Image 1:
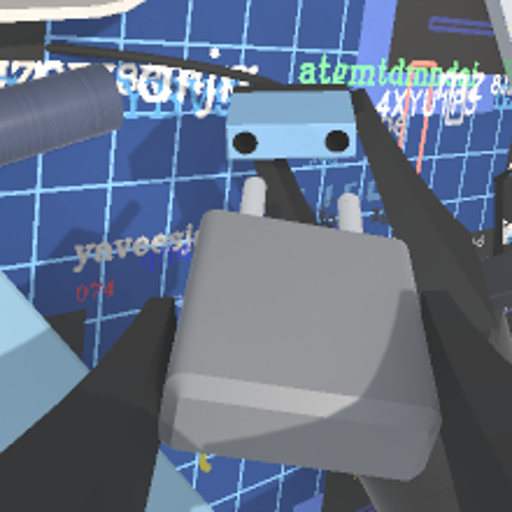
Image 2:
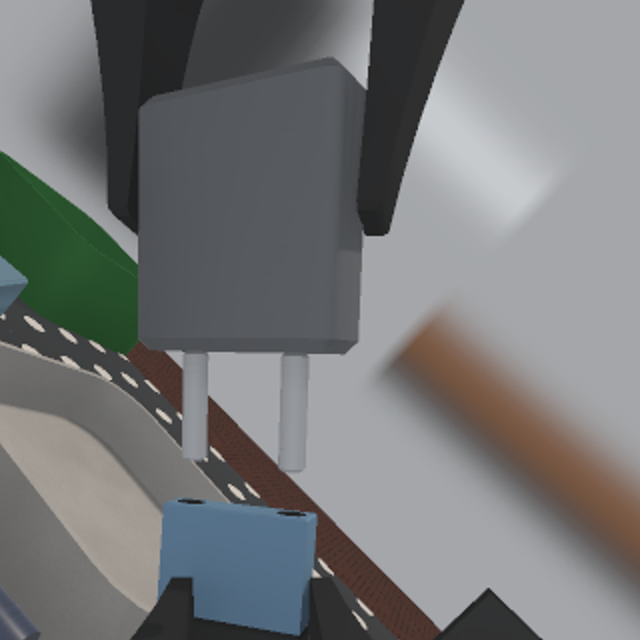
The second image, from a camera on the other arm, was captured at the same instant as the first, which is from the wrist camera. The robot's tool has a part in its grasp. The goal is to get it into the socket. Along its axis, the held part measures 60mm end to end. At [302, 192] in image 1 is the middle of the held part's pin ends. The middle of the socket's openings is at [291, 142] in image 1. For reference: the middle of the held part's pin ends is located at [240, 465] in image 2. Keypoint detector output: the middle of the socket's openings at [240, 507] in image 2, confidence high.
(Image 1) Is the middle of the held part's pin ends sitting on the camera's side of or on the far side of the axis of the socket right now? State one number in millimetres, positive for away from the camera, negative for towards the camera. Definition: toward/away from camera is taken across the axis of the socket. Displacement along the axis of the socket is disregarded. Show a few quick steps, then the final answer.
Image 1: tip at [302, 192], socket at [291, 142]
Image 2: tip at [240, 465], socket at [240, 507]
Let g be the gap along the axis, d the offset away from image 1's camera, and s the offset to the right in image 1
s ≈ 2.0 mm
In image 1 it looks 10.2 mm out along the axis: 0.4 g + 0.92 d - 0.01 s = 10.2
In image 2 it looks 7.1 mm out along the axis: 0.99 g - 0.15 d - 0.05 s = 7.1
Solving: g = 8.4 mm, d = 7.5 mm
=> +7.5

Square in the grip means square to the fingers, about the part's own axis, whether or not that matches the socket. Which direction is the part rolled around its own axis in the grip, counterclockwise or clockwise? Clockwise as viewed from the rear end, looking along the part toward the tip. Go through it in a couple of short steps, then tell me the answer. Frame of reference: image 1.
Across its tip, its midline runs from [244, 183] to [358, 202]
Square in the fingers, that would run from [244, 193] to [359, 192]
So it's rolled about 12° clockwise
=> Clockwise

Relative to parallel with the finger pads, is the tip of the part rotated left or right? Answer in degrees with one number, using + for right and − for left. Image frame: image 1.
+1

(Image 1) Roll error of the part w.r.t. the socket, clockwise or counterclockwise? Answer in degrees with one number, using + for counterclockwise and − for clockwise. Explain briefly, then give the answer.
Across its tip, its midline runs from [244, 183] to [358, 202]
Matched to the socket, that would run from [244, 193] to [359, 192]
So it's rolled about 12° clockwise
=> -12

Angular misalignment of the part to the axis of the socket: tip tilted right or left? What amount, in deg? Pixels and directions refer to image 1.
Right, 1°

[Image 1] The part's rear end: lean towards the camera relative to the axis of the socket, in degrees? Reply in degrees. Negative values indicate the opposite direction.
-4
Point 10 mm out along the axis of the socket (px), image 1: [291, 163]
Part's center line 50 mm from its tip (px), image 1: [299, 380]
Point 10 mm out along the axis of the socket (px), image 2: [244, 452]
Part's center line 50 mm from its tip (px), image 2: [248, 156]
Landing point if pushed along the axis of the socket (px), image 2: [237, 514]
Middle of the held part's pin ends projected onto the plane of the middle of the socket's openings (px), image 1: [301, 174]
